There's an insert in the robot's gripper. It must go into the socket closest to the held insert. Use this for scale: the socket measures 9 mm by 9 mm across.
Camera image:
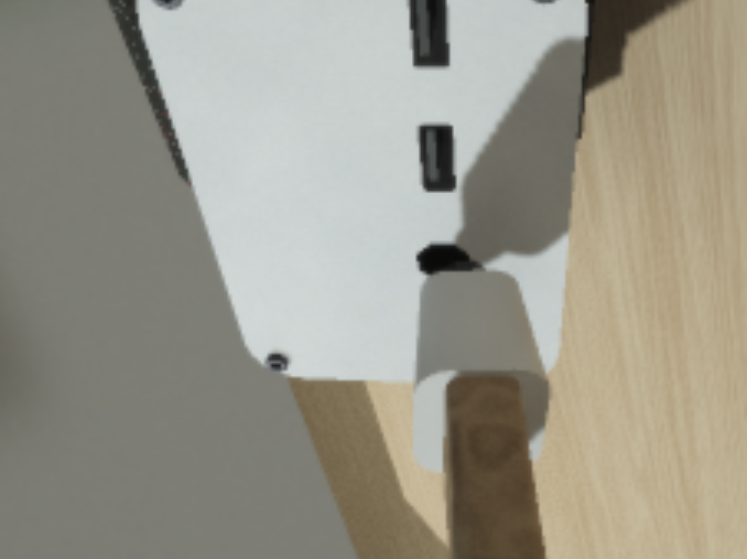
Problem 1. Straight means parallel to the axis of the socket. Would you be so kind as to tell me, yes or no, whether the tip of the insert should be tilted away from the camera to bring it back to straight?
No
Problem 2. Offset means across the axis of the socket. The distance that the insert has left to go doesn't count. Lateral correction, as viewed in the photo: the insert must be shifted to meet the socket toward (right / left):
Left
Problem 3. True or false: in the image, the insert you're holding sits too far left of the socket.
False
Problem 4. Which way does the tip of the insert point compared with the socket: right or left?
Left
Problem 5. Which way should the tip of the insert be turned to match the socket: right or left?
Right
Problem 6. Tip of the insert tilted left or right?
Left
